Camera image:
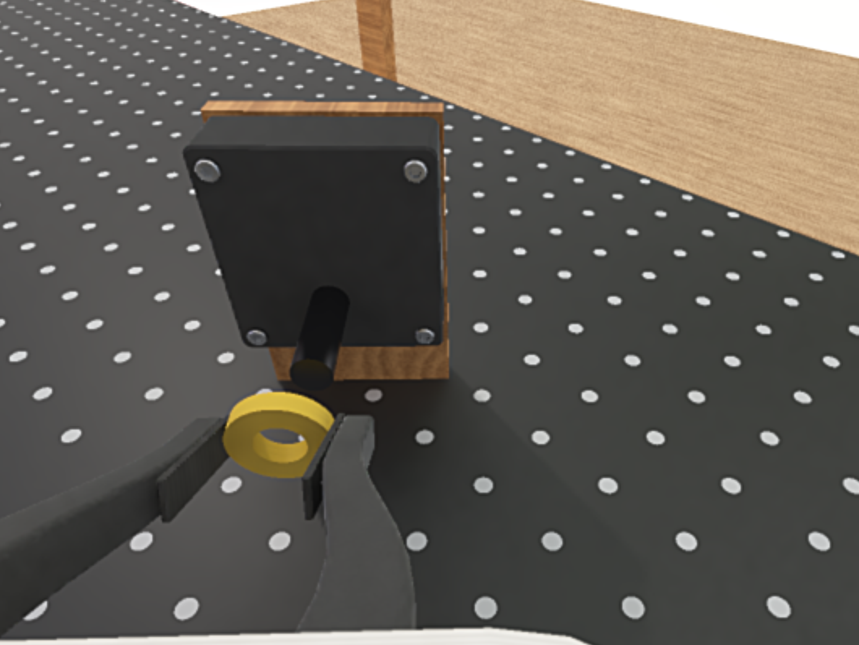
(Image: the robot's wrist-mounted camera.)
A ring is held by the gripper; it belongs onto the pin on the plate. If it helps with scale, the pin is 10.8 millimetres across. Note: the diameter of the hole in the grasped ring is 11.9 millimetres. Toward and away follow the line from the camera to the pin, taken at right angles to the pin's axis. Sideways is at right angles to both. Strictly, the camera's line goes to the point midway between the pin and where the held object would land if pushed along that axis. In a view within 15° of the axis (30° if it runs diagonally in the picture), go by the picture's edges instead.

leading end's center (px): (284, 427)
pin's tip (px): (311, 375)
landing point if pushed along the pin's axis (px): (297, 379)
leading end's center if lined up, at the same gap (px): (299, 423)
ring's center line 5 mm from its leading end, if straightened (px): (279, 444)
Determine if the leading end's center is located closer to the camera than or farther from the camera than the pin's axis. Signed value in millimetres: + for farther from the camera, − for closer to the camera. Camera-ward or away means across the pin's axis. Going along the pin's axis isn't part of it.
+2.4
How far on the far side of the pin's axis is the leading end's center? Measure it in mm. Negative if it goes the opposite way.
+2.4
